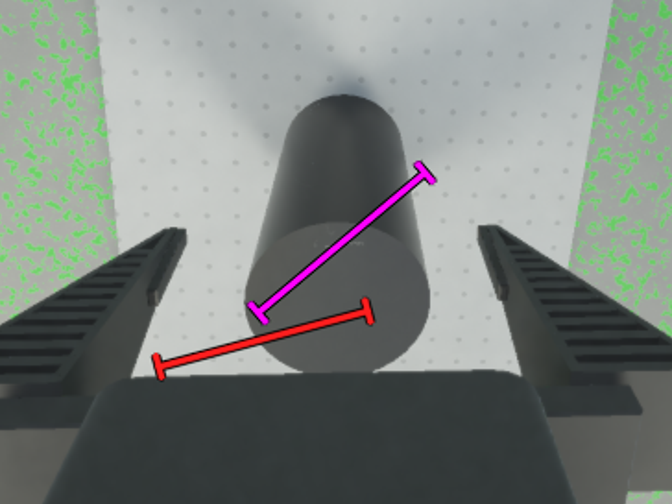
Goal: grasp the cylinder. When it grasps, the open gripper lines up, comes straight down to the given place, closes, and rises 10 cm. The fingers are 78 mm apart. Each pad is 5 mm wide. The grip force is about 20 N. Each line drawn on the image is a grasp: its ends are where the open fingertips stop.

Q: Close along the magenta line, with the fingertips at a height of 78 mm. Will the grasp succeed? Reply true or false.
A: true
